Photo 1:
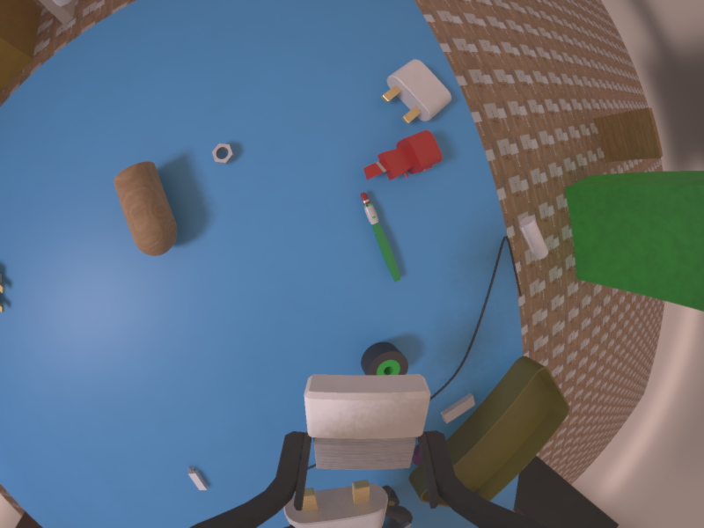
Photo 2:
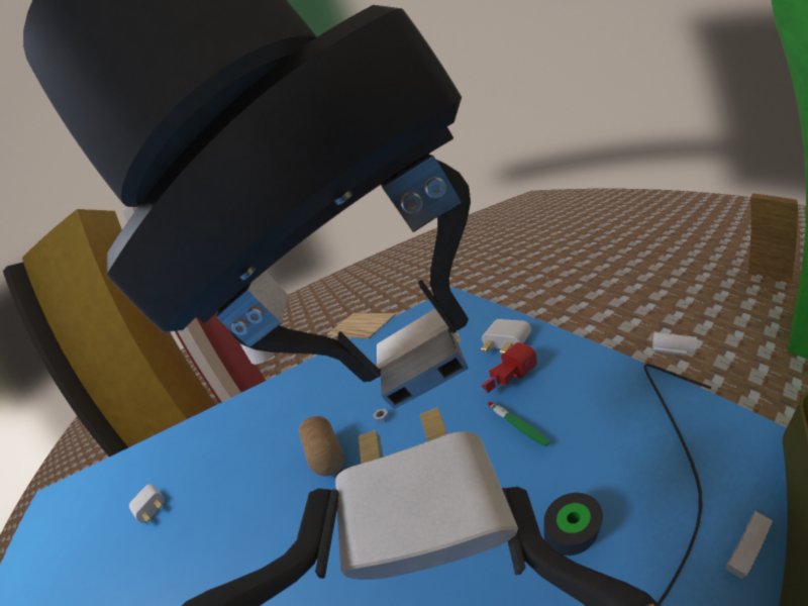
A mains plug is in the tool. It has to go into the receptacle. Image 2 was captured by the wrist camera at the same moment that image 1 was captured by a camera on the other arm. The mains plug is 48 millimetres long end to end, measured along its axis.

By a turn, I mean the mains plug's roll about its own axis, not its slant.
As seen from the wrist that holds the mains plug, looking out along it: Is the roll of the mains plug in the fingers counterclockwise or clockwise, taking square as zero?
Counterclockwise
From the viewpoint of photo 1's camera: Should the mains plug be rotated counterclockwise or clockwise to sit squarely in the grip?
Counterclockwise
